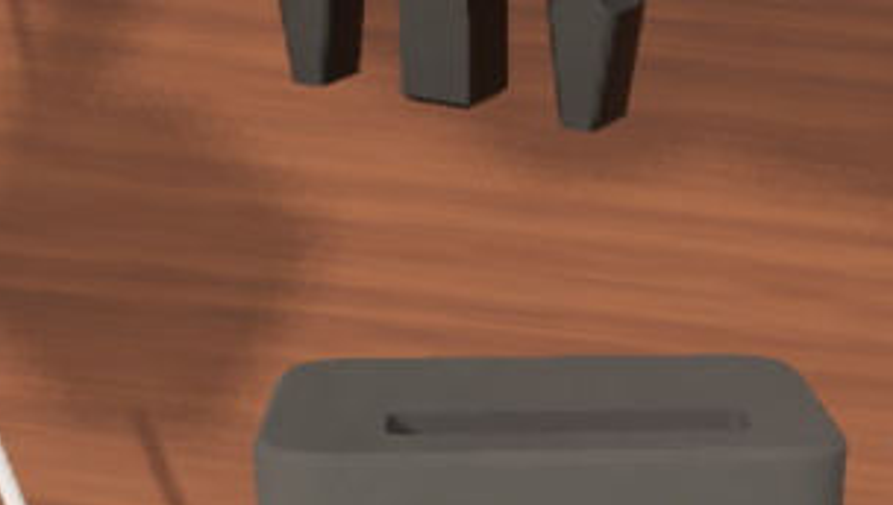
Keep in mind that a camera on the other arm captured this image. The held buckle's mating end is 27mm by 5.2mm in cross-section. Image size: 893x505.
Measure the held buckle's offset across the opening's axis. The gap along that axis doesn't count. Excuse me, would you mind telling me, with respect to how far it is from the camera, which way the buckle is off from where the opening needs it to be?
Too near the camera
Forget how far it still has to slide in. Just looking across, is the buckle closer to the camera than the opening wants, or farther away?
closer
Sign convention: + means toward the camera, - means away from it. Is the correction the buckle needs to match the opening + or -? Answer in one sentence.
The correction is -.
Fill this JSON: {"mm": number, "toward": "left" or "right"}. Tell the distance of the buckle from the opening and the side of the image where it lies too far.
{"mm": 8.0, "toward": "left"}
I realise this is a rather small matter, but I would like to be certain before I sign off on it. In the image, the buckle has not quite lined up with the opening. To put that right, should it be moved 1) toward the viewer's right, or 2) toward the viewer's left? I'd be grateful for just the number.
1
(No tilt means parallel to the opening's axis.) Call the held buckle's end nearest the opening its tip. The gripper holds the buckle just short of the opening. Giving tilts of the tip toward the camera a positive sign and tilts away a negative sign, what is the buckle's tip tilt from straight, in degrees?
-9°
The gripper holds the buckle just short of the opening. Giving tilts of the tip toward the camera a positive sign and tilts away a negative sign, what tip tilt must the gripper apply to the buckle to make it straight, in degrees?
+9°
